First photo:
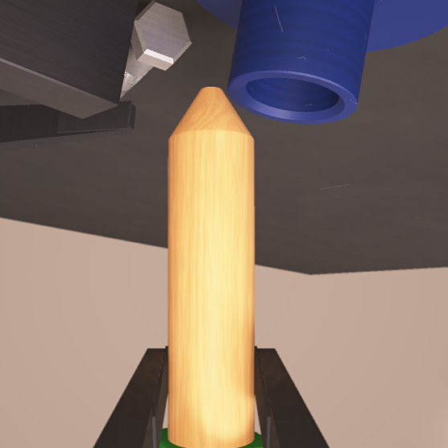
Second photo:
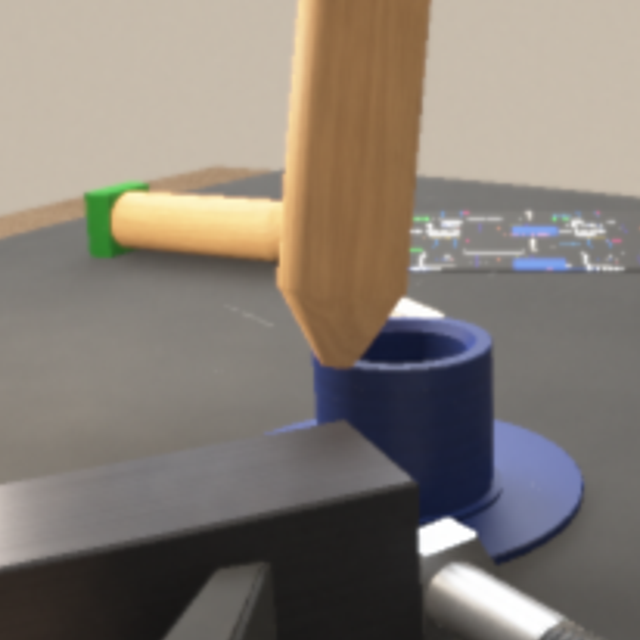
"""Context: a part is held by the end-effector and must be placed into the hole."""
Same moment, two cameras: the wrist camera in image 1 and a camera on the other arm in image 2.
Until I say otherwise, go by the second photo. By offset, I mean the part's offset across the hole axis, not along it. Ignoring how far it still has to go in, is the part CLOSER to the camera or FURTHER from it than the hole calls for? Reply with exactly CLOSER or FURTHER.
CLOSER
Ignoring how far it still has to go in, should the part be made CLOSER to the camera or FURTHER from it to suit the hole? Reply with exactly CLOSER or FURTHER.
FURTHER
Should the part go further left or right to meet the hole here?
right
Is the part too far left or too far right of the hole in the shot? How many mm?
Left, 13.0 mm
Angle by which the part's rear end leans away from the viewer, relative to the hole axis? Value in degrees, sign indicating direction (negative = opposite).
8
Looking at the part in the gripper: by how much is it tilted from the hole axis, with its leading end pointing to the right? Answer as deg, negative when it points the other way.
-6
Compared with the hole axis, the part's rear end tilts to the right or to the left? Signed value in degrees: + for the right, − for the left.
6
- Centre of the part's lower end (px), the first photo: [211, 90]
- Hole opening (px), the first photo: [290, 101]
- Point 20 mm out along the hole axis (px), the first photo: [278, 168]
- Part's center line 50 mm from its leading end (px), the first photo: [211, 266]
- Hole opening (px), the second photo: [402, 340]
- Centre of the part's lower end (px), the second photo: [337, 364]
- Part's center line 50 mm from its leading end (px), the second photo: [356, 99]
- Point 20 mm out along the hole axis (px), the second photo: [399, 245]
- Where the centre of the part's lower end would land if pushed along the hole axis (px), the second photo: [337, 372]
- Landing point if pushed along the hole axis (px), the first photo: [212, 85]
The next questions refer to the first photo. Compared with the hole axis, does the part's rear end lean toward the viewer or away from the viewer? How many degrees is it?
Away, 1 deg
